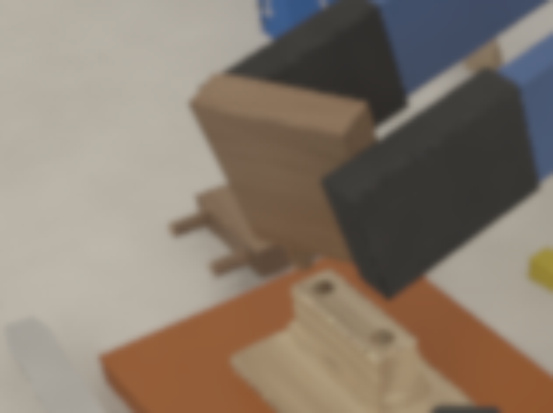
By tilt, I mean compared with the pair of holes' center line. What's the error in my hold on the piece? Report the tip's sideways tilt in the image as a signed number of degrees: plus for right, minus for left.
12°
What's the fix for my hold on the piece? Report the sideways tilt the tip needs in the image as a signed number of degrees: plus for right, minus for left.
-12°
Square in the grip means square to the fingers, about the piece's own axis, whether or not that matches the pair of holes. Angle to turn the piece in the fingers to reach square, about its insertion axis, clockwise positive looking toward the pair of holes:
+23°
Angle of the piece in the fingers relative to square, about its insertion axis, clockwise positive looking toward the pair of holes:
-23°
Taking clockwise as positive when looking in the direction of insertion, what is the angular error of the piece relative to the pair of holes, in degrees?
-23°
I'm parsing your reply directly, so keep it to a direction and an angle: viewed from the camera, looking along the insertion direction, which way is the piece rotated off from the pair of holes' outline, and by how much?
counterclockwise 23°
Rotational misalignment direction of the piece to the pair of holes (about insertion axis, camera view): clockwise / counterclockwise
counterclockwise
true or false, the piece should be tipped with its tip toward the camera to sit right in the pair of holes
true
